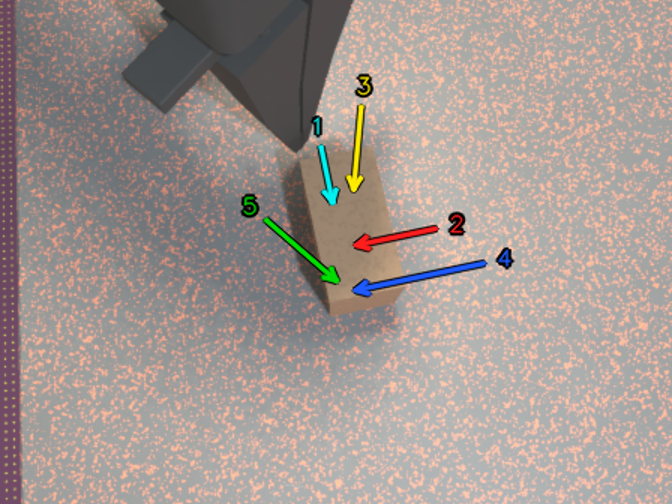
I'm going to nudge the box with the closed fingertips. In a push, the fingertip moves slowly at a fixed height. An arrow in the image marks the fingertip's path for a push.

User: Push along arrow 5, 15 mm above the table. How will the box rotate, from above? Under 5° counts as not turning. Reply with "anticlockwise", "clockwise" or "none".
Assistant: anticlockwise
